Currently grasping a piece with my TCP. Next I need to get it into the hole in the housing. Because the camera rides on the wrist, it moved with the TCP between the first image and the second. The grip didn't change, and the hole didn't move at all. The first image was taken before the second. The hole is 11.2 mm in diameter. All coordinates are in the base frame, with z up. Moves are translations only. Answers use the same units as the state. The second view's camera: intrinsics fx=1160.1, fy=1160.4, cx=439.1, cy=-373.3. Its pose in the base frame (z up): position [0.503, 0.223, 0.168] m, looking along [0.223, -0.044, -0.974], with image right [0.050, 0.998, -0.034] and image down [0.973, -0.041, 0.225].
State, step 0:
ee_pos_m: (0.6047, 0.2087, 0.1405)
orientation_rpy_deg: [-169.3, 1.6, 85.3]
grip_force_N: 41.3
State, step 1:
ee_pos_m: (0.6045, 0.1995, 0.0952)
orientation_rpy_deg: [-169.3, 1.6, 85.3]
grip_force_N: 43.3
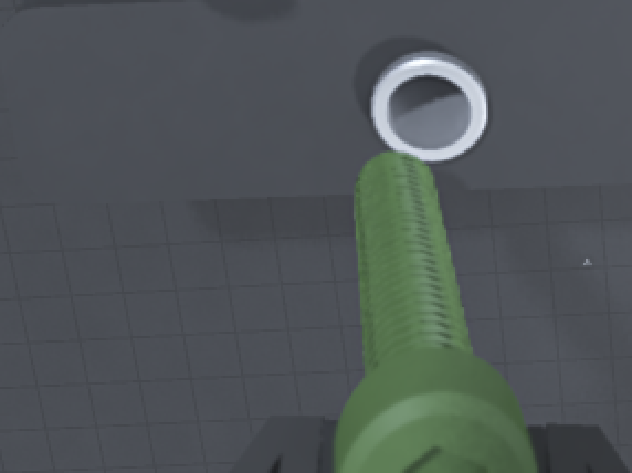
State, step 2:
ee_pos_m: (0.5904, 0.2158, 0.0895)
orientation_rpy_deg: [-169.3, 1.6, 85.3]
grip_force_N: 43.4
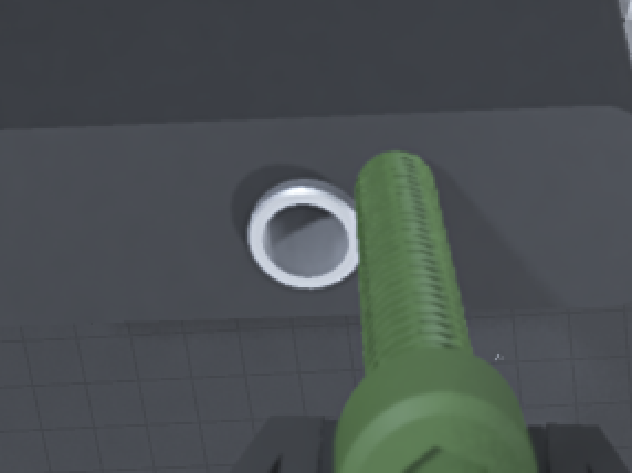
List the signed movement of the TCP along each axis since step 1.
(-0.0141, 0.0163, -0.0057)
